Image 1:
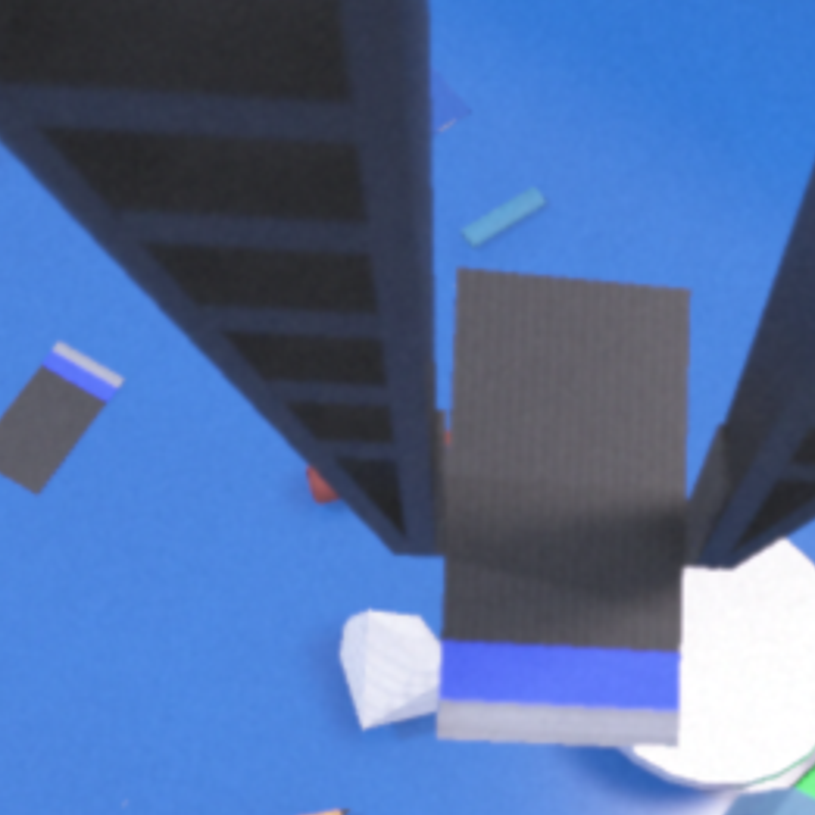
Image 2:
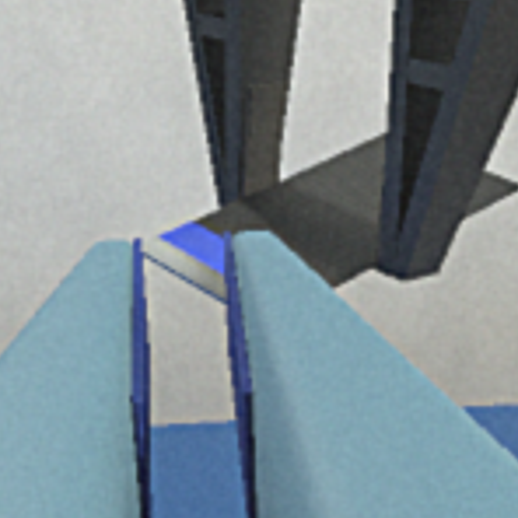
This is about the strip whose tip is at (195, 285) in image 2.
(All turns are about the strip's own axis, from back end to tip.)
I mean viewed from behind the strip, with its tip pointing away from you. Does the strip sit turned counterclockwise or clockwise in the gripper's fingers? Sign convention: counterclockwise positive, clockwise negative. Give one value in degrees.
+6

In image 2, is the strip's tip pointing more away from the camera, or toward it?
Toward
